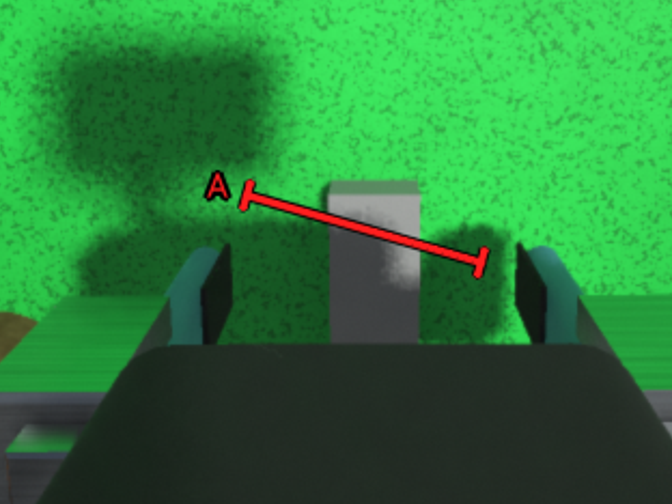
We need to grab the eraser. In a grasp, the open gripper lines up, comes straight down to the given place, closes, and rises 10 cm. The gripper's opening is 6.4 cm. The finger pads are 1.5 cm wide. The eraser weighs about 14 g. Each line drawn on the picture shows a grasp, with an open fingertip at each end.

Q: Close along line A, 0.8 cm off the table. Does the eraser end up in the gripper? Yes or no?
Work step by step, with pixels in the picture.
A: Open fingertips: (246, 195) and (481, 262)
Way in: clear.
The fingers overlap it by 0.5 cm from their tips.
Width at the pads: 2.8 cm
Once gripped, the pads press on it head-on.
Weight: about 14 g
Center of mass: (374, 290), 1.7 cm horizontally from the middle of where it's gripped
The pads can hold that.
Answer: Yes
